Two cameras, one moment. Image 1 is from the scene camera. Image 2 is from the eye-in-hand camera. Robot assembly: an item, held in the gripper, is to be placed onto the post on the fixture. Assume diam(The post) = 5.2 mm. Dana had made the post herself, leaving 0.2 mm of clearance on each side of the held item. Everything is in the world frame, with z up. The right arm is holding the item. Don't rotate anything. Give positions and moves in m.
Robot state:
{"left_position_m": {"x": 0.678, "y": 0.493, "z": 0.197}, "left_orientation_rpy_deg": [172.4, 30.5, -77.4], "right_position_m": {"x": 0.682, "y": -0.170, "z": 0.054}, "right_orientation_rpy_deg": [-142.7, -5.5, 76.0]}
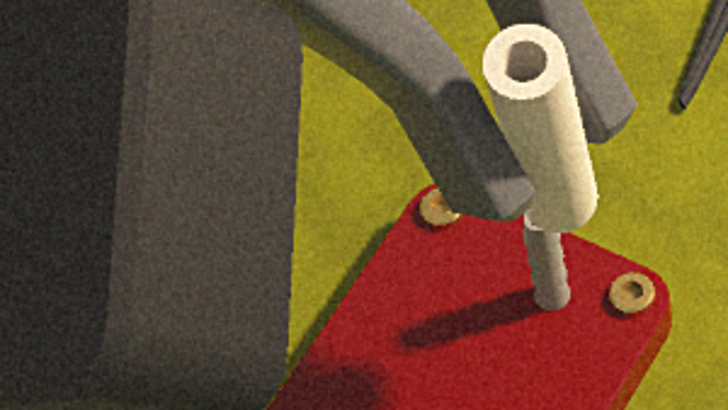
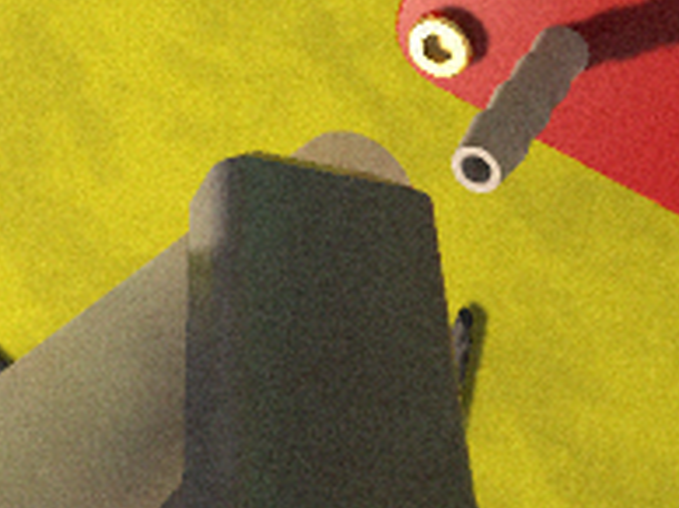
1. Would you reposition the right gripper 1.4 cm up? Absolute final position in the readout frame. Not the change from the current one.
{"x": 0.682, "y": -0.170, "z": 0.068}
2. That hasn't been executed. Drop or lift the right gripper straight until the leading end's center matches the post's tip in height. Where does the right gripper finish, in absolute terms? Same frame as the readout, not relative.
{"x": 0.682, "y": -0.170, "z": 0.043}
